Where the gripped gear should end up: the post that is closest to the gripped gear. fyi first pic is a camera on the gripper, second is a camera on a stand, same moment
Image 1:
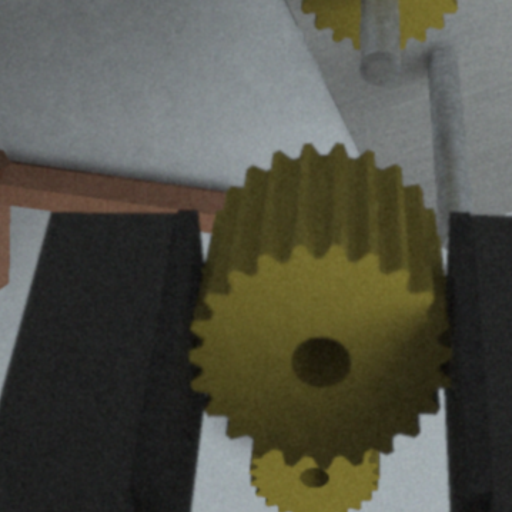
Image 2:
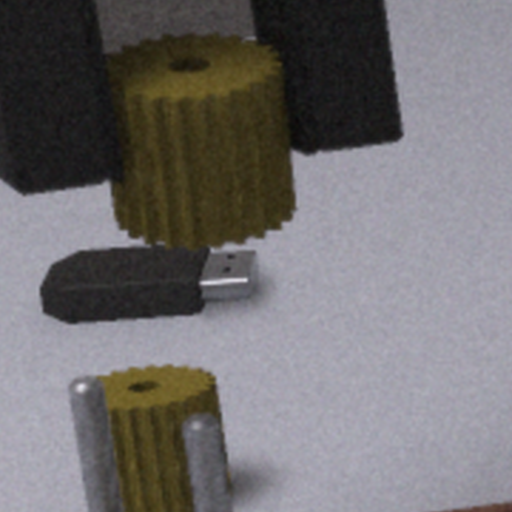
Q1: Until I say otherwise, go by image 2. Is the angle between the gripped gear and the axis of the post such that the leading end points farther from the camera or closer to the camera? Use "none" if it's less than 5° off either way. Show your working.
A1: If it were straight, the gripped gear would be seen about 75° from end-on
It's seen about 66° from end-on
Its rear end leans 75 - 66 = 9° closer to the camera, so its leading end points farther from the camera
Final answer: Farther
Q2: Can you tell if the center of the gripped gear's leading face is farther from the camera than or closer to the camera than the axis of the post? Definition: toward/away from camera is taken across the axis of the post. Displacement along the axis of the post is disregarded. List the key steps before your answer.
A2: Image 2: leading end at (206, 212), post at (200, 417)
Image 1: leading end at (326, 247), post at (380, 72)
Let g be the gap along the axis, d the offset away from image 2's camera, and s the offset to the right in image 2
s ≈ 5.3 mm
In image 2 it looks 31.0 mm out along the axis: 0.95 g + 0.32 d = 31.0
In image 1 it looks 20.3 mm out along the axis: 0.51 g + 0.84 d - 0.18 s = 20.3
Solving: g = 30.3 mm, d = 6.9 mm
Final answer: Farther
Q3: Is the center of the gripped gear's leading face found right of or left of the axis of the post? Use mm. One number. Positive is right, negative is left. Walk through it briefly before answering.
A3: Leading end at (206, 212), post at (200, 417)
Gap along the axis ≈ 30.4 mm
Pushed straight on, it lands at (232, 400)
Its miss has a component of 35.1 px right
Scale that way ≈ 6.64 px/mm
Offset = 35.1 / 6.64 = 5.3 mm
Final answer: 5.3
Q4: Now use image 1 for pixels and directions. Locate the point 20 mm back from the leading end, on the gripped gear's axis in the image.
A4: (322, 340)
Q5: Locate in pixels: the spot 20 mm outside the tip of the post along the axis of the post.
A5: (381, 157)
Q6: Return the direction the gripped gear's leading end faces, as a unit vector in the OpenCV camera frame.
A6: [-0.01, -0.45, 0.90]
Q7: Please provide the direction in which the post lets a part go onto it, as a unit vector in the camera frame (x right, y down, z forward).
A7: [0.00, -0.59, 0.81]
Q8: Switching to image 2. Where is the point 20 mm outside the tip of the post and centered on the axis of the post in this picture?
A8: (181, 293)
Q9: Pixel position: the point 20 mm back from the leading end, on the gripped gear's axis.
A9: (192, 90)
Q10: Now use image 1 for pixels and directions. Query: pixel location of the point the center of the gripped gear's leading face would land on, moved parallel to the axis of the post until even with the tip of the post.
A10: (332, 107)
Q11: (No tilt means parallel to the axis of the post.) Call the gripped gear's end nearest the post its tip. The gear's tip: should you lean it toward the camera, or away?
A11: toward
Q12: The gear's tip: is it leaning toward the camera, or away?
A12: away
